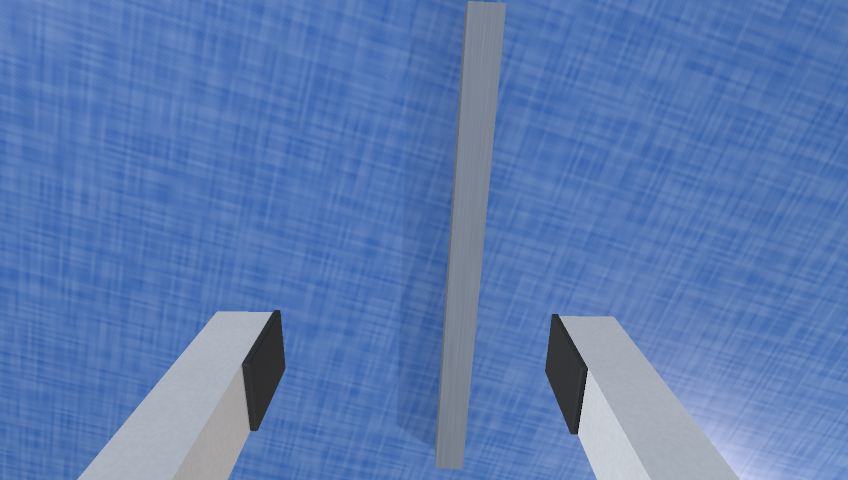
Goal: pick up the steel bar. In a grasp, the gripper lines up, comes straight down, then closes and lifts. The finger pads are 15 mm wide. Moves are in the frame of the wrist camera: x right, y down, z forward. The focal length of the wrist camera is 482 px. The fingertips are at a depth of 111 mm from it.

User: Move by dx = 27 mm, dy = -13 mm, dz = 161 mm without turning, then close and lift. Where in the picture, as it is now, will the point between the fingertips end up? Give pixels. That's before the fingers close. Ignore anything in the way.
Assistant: [468, 257]

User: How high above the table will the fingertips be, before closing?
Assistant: 7 mm

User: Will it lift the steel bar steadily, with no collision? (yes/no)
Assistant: yes
